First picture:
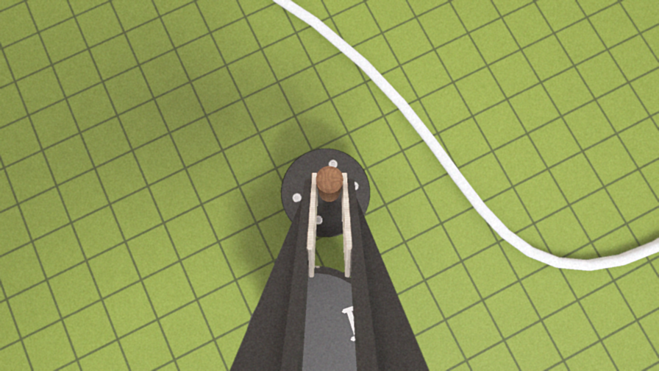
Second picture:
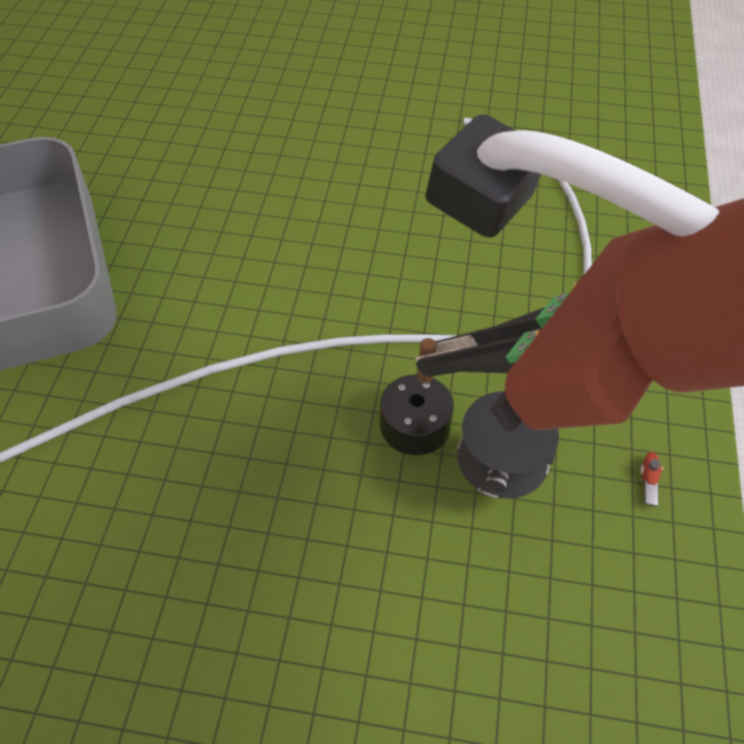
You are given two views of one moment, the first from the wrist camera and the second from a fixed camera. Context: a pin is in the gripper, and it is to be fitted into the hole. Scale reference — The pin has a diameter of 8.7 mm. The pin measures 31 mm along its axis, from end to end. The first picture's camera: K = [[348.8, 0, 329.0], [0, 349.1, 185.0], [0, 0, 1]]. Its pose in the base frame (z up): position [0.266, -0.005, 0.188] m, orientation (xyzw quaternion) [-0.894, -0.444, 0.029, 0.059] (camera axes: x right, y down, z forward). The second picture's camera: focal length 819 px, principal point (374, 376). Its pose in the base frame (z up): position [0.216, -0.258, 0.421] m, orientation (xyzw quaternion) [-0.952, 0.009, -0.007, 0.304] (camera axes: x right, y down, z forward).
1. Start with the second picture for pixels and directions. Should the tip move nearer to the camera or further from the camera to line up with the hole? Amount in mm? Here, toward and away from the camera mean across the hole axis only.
2 mm further

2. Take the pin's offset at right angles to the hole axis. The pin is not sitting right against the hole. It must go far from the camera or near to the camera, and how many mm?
Far from the camera, by 2 mm.

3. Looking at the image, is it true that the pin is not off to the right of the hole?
No
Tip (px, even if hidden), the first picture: (329, 191)
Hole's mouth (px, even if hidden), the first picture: (329, 188)
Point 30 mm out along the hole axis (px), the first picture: (329, 179)
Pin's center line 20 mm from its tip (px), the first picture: (329, 184)
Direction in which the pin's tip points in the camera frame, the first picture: [0.00, 0.14, 0.99]
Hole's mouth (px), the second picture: (416, 400)
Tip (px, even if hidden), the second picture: (425, 378)
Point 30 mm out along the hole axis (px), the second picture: (419, 370)
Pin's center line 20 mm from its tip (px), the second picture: (427, 356)
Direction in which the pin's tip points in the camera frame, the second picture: [-0.01, 0.58, 0.81]
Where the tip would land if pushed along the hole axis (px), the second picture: (422, 403)
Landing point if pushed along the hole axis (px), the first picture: (329, 197)

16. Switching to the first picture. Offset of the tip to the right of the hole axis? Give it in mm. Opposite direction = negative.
0
